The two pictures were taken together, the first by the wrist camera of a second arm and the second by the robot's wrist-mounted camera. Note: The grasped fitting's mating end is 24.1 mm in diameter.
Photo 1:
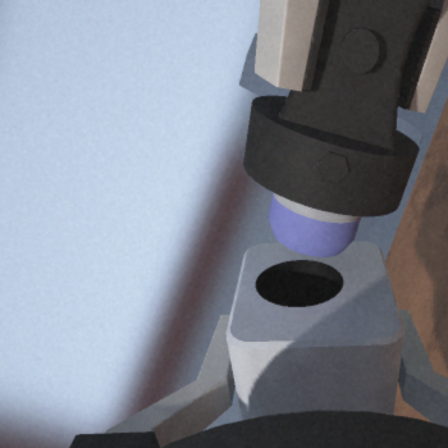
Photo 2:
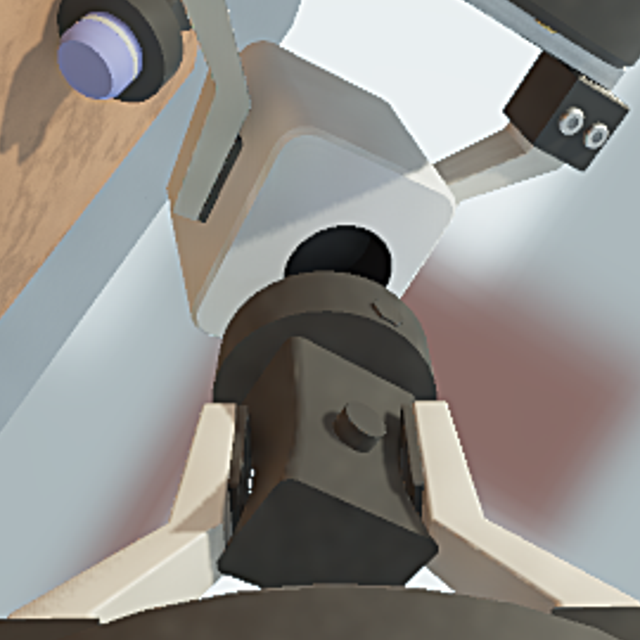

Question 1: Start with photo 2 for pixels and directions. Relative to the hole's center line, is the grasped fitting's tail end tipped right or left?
Left
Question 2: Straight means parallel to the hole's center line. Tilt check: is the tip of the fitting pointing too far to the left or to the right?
right
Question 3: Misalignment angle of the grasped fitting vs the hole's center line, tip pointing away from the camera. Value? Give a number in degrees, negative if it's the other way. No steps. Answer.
11
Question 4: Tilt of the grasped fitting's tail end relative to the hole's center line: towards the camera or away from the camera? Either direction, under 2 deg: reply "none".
Towards
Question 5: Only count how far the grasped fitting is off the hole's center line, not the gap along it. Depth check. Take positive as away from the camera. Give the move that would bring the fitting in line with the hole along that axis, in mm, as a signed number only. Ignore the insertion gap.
-1.9
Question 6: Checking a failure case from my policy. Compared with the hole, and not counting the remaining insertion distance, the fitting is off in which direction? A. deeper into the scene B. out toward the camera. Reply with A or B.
A
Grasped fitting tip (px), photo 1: [309, 238]
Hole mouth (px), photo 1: [299, 281]
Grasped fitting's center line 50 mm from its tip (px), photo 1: [361, 30]
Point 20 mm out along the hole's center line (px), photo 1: [296, 214]
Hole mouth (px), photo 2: [338, 275]
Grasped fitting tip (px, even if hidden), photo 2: [324, 321]
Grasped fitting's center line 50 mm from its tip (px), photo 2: [326, 479]
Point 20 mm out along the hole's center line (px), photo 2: [362, 330]
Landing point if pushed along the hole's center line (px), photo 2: [313, 293]
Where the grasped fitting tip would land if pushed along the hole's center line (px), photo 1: [310, 270]
